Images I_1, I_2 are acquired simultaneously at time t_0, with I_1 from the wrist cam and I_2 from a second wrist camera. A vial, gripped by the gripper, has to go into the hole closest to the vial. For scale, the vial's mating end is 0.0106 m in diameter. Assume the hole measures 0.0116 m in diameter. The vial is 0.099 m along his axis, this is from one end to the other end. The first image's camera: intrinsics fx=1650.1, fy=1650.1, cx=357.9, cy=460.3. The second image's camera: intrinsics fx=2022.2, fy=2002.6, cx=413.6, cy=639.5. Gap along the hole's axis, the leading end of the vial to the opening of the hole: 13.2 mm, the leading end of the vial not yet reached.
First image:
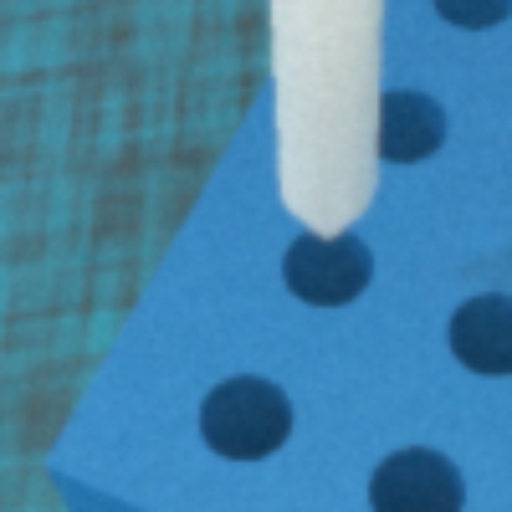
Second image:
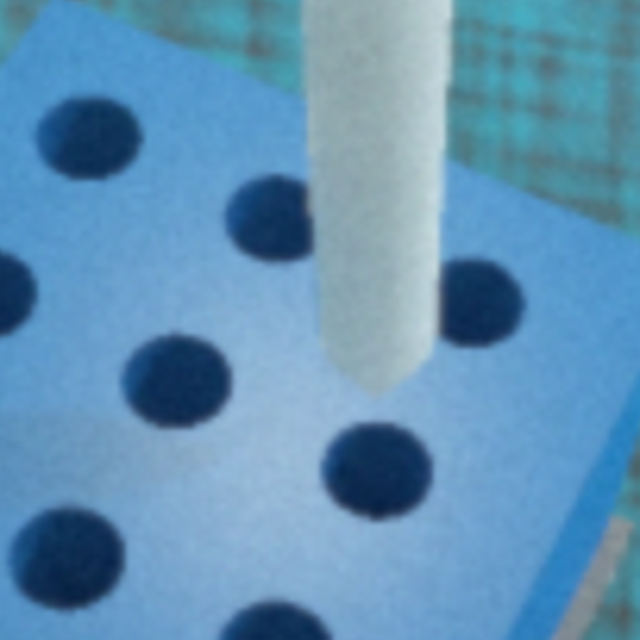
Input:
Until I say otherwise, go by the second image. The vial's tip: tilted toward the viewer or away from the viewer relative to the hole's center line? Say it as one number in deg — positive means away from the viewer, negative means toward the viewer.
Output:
+1
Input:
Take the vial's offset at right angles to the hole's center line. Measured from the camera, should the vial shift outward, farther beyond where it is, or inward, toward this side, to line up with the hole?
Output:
Inward
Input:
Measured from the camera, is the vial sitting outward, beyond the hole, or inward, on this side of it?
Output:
Outward
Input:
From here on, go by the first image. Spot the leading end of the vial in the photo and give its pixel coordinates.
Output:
(327, 228)
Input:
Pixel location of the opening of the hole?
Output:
(327, 266)
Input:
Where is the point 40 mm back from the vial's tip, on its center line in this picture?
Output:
(327, 10)
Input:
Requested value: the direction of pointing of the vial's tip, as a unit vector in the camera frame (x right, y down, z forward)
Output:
[-0.02, 0.39, 0.92]
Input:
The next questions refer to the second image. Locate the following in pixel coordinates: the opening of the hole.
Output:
(377, 470)
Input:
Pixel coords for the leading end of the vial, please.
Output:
(376, 385)
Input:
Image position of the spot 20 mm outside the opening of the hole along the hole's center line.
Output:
(387, 367)
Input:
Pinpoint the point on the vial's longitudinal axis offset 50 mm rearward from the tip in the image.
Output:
(376, 40)
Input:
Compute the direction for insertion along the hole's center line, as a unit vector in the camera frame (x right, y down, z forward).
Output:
[-0.06, 0.40, 0.91]
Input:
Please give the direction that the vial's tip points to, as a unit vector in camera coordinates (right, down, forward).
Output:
[-0.02, 0.39, 0.92]
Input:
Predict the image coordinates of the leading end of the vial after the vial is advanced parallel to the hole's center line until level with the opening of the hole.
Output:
(370, 451)
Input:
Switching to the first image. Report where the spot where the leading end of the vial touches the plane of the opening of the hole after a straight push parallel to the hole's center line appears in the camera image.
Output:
(332, 281)
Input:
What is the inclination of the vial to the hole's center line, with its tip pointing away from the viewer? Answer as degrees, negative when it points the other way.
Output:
-1
